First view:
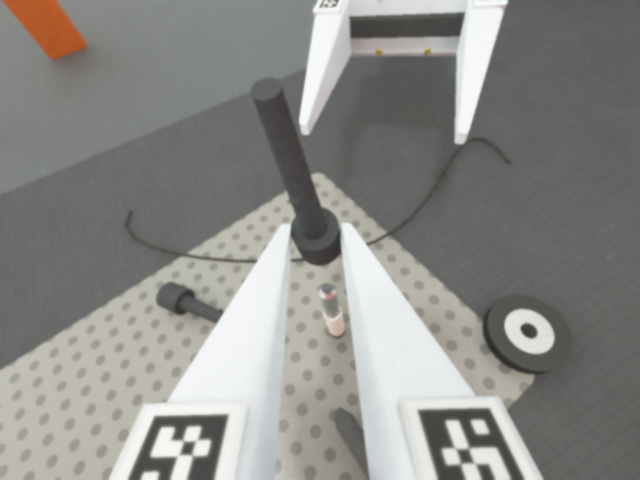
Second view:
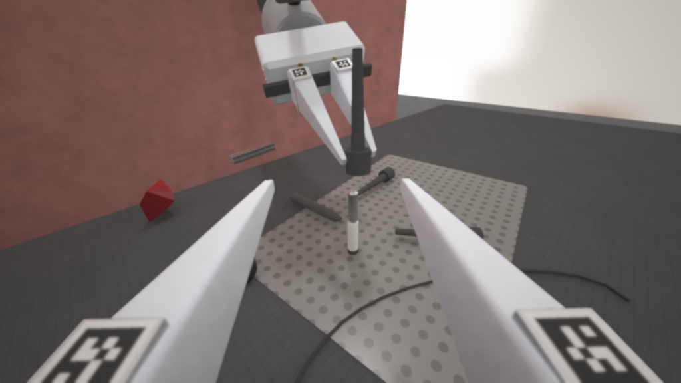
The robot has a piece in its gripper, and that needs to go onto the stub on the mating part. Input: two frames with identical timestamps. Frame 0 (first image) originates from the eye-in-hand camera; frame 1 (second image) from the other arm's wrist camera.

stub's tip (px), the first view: [326, 289]
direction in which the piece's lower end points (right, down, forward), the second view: [0.04, 0.92, 0.39]
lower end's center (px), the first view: [320, 245]
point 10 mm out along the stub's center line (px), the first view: [324, 281]
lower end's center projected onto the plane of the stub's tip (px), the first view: [325, 268]
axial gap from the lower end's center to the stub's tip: 24.5 mm
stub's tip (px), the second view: [353, 190]

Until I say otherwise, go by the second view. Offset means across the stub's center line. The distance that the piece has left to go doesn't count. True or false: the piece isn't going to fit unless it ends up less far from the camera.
False

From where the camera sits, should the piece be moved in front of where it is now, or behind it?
behind
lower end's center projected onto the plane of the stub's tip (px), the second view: [358, 197]

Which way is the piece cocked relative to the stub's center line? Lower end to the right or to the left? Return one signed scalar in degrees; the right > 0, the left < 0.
1

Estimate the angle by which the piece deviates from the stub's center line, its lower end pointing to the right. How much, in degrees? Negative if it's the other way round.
1

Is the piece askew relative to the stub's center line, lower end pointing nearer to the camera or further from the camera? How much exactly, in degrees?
7° nearer

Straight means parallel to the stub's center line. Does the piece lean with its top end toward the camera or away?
away
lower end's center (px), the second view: [358, 172]
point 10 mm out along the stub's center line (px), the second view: [353, 181]

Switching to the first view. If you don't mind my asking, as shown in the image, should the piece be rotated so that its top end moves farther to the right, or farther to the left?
Its top end should move 3° farther to the right.

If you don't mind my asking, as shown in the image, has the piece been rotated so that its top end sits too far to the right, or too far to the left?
Its top end sits 3° too far to the left.
